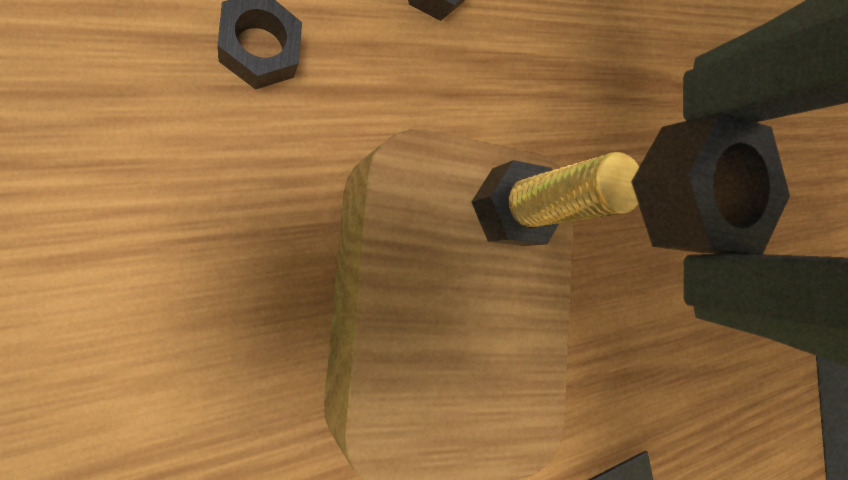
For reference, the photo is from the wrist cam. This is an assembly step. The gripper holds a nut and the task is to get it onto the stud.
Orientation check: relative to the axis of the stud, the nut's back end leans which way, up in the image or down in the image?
down
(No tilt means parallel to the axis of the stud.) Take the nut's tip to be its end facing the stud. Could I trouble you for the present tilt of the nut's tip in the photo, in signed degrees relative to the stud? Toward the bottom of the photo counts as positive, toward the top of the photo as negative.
-4°
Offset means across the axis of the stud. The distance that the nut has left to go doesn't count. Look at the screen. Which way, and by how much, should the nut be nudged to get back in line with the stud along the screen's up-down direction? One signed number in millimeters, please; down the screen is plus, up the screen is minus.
-3.0 mm
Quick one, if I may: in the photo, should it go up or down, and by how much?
Up, 3.0 mm
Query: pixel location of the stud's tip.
[622, 182]
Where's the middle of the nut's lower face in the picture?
[680, 191]
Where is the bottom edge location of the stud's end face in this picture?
[628, 212]
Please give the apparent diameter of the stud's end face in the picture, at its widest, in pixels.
62
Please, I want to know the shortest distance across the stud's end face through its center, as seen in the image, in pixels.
46
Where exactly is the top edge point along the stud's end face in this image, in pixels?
[616, 151]
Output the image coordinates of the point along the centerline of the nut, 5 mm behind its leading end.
[714, 188]
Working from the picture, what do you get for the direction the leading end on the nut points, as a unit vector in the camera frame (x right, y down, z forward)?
[-0.39, -0.01, 0.92]
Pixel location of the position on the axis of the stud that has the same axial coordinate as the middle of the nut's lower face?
[674, 170]
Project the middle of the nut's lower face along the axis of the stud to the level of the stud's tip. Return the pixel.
[626, 200]
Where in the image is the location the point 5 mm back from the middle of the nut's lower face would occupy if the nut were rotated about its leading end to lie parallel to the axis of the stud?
[714, 185]
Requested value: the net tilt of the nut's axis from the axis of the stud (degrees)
4
